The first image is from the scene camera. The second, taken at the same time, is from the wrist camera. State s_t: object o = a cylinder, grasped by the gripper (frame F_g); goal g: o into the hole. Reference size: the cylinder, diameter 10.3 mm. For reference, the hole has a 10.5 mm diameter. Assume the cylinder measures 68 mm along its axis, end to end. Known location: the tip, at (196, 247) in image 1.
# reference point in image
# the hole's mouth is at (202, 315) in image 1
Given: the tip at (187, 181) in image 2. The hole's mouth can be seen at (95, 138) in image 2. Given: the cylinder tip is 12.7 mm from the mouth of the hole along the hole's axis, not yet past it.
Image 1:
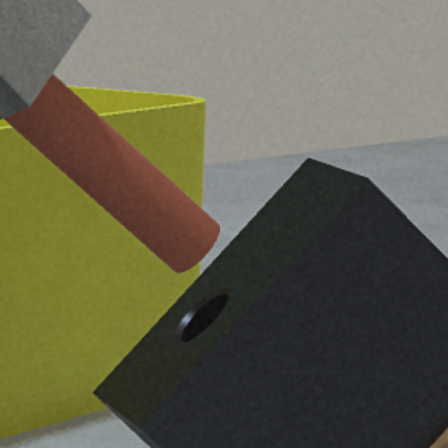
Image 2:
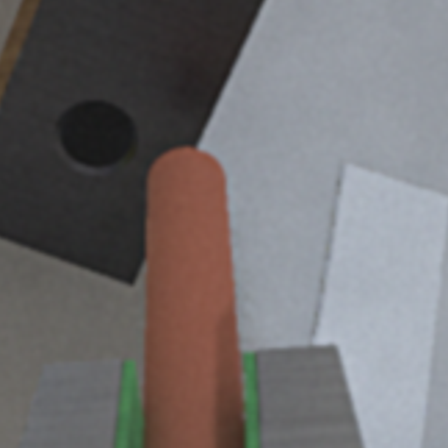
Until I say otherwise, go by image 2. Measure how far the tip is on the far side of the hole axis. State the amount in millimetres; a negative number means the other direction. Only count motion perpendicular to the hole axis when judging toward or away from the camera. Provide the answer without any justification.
-2.6
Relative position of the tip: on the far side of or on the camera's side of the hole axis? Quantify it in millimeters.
2.6 mm to the camera's side
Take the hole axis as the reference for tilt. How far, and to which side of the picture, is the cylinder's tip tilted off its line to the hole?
3° to the left
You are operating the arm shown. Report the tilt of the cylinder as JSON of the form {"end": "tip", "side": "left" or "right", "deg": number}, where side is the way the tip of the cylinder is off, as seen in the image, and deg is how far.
{"end": "tip", "side": "left", "deg": 3}
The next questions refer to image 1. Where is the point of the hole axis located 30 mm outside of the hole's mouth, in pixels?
(74, 192)
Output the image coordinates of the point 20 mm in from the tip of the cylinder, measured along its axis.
(107, 167)
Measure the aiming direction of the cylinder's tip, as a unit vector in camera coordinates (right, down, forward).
[0.71, 0.61, 0.35]
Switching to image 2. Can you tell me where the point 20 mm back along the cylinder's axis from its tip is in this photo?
(190, 285)
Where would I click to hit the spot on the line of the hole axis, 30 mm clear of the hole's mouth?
(70, 267)
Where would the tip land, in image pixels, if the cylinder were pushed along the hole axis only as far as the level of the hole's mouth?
(189, 133)
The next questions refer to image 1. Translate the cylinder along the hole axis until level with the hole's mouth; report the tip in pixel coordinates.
(250, 300)
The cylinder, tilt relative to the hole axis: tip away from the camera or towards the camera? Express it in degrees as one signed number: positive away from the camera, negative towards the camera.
4
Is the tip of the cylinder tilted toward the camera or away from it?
away
